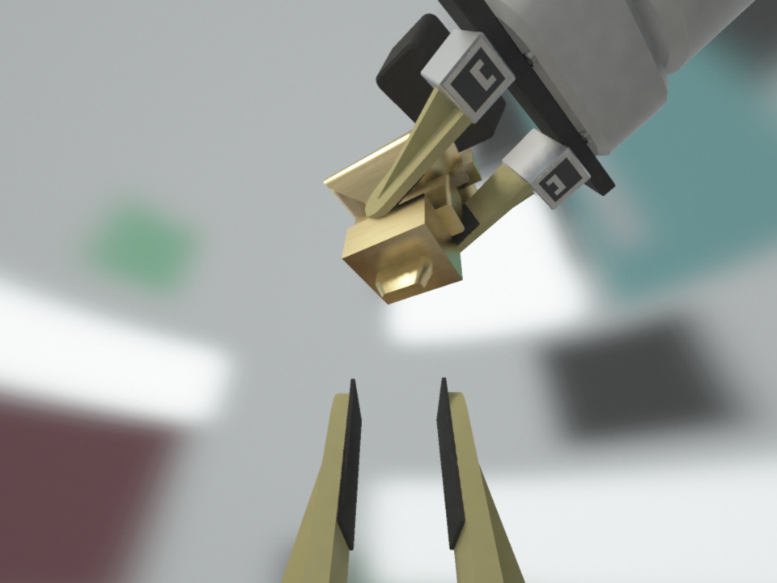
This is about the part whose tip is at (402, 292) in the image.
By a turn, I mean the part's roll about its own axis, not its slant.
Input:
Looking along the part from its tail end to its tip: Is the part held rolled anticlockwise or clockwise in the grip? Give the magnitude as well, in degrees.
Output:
16.4 deg anticlockwise
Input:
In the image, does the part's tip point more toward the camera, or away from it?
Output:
Toward
